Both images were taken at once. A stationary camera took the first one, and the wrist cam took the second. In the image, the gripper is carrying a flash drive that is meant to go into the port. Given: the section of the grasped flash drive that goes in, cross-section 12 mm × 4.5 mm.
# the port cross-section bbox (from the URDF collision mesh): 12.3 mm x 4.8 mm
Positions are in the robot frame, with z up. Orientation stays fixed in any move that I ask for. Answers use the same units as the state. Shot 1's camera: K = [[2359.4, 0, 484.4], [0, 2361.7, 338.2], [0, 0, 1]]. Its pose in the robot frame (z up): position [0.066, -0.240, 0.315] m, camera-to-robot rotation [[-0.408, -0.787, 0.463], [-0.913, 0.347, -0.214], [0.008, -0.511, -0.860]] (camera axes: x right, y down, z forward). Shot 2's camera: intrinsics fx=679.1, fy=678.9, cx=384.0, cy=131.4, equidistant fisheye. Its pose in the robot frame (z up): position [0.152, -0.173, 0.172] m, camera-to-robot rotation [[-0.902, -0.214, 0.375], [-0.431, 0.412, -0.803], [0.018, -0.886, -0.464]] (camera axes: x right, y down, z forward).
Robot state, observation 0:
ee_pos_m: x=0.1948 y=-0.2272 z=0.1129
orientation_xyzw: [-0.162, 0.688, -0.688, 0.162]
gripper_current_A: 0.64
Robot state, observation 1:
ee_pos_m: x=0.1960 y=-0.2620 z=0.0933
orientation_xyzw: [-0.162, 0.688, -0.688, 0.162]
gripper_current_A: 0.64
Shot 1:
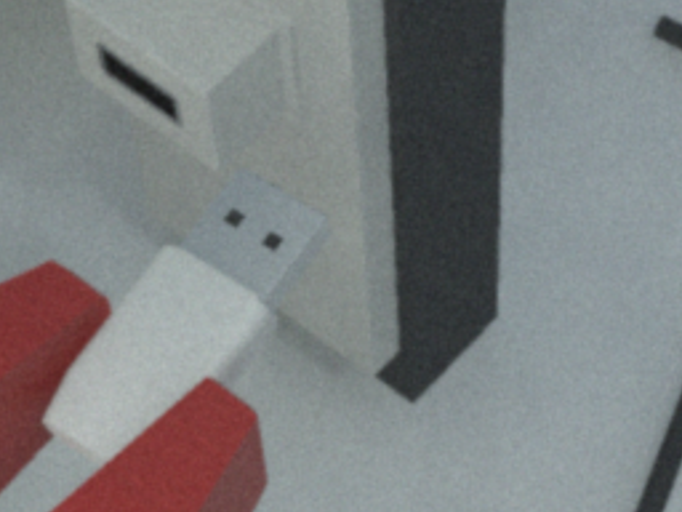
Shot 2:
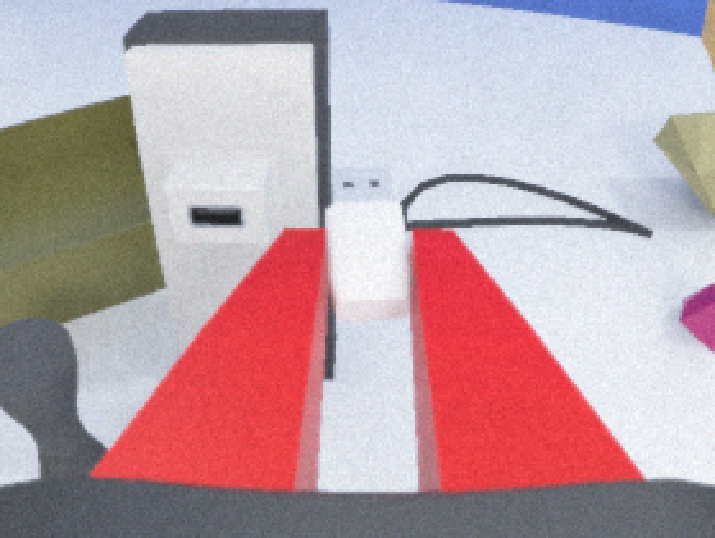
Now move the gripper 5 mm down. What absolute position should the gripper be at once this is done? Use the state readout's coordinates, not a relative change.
x=0.1960 y=-0.2620 z=0.0883

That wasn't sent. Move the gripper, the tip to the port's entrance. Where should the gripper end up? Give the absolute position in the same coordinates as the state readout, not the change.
x=0.2311 y=-0.2550 z=0.0751
